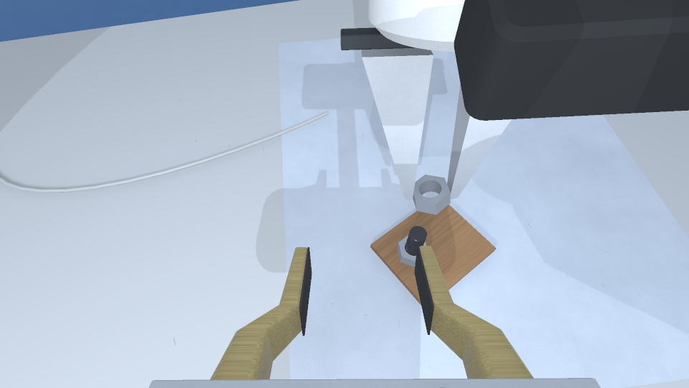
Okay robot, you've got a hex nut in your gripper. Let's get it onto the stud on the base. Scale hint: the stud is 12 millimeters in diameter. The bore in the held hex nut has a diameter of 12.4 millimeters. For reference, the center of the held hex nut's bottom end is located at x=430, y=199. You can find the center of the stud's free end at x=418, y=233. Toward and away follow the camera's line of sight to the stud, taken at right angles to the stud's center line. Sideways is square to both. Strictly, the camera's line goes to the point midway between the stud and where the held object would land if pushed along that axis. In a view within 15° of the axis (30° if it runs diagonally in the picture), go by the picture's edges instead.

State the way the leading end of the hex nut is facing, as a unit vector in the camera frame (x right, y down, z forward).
[0.22, 0.62, 0.75]

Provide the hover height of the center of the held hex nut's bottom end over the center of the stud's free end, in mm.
39

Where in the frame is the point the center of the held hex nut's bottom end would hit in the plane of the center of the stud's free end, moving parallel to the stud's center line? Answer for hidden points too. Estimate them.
x=420, y=230

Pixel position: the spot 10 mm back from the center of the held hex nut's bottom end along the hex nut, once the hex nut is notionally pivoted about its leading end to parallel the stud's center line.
x=434, y=190

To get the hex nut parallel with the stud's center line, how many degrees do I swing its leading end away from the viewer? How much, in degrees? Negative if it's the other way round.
+1

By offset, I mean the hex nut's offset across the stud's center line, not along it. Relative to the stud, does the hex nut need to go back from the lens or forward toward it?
Forward toward the lens, 2 mm.

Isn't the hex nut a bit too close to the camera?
No

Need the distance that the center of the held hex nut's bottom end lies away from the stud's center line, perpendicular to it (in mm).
2
